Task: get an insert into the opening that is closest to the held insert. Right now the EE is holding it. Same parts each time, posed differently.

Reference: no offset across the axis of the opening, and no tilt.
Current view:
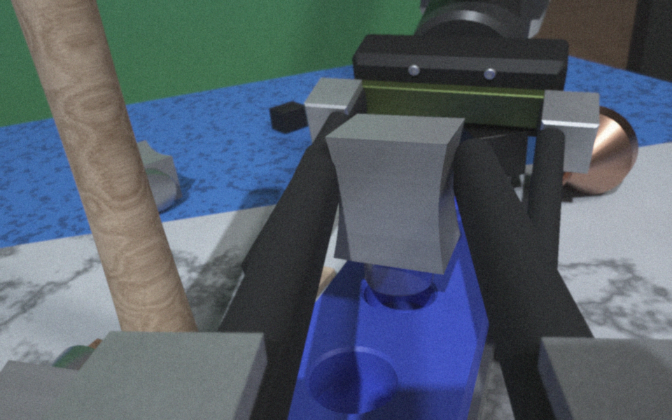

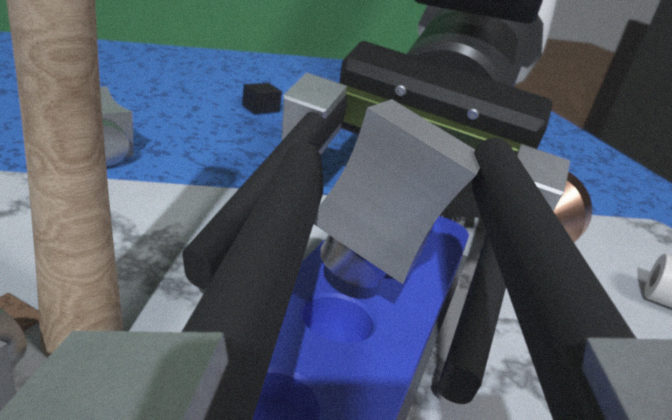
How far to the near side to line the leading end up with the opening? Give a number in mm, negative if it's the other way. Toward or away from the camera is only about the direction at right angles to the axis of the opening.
8
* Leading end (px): (350, 265)
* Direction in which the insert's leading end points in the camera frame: [-0.45, 0.80, 0.41]

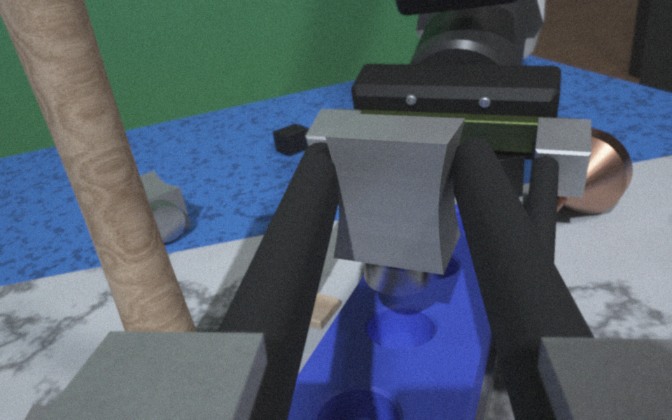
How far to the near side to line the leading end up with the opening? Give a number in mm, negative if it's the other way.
-2
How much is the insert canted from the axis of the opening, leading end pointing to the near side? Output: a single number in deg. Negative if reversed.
0
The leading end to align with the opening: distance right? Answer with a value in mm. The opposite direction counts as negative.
0
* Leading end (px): (398, 278)
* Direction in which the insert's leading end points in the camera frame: [0.06, 0.91, 0.40]

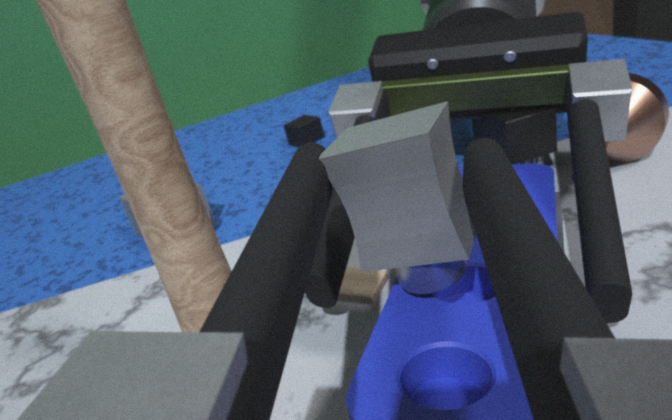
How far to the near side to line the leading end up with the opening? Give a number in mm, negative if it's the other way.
-2
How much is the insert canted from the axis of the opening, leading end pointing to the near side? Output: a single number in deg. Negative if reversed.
0
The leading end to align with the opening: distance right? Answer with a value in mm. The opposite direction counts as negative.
9
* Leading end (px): (433, 274)
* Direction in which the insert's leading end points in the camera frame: [0.35, 0.87, 0.34]

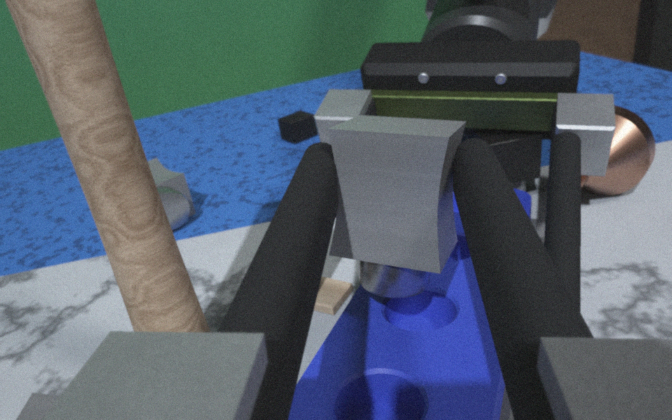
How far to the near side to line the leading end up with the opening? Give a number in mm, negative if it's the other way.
0
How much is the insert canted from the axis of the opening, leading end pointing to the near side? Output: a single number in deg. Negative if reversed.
6
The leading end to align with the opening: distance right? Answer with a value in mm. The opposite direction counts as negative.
7
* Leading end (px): (394, 282)
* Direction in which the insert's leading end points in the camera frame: [0.00, 0.95, 0.32]

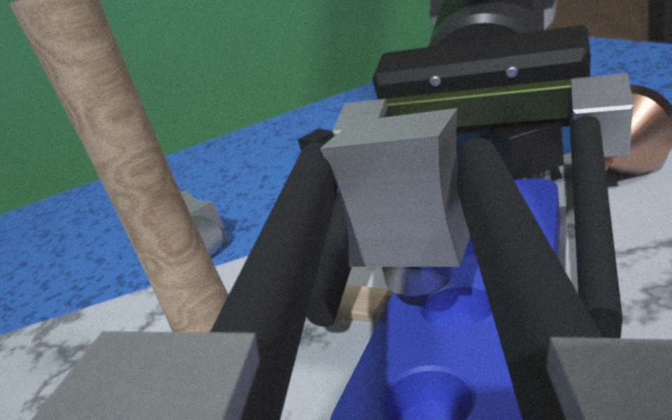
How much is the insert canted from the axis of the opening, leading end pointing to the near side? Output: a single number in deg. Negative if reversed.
0
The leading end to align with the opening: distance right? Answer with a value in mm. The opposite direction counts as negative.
10
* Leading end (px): (419, 277)
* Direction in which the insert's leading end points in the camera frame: [0.22, 0.90, 0.36]

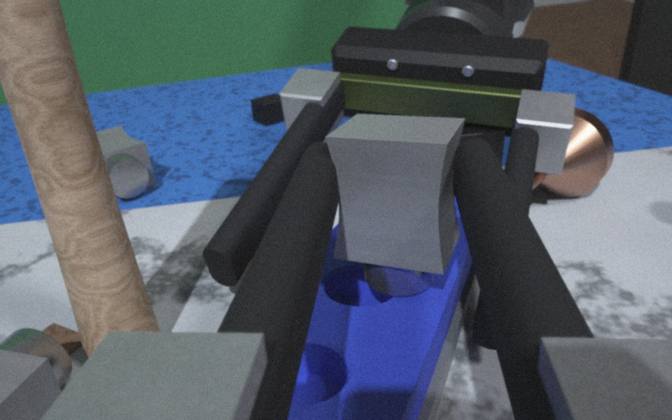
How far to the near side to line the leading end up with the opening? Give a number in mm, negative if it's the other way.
3
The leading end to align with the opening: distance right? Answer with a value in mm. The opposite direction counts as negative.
-12
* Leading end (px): (398, 278)
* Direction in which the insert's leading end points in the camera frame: [0.06, 0.91, 0.40]

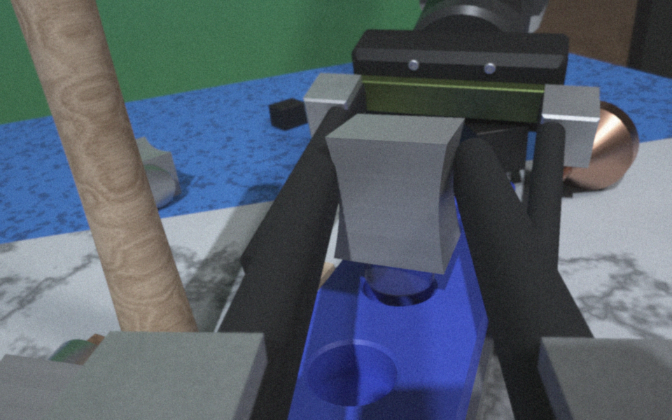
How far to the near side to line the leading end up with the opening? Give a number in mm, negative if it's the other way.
0
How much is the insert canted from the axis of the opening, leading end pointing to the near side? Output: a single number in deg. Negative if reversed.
0
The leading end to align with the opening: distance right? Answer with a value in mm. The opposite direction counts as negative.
0
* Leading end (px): (399, 278)
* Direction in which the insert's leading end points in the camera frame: [0.06, 0.91, 0.40]
